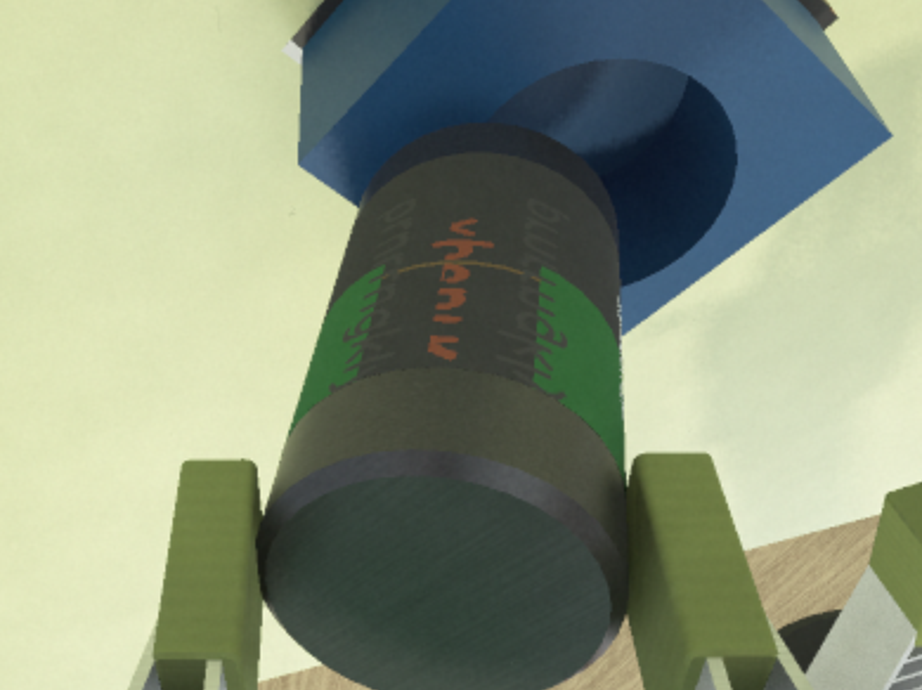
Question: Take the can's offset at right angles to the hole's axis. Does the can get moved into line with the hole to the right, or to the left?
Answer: right

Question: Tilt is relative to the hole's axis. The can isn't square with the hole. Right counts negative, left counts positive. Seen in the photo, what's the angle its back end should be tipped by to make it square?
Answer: -8.1°

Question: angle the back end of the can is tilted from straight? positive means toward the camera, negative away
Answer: +7.3°
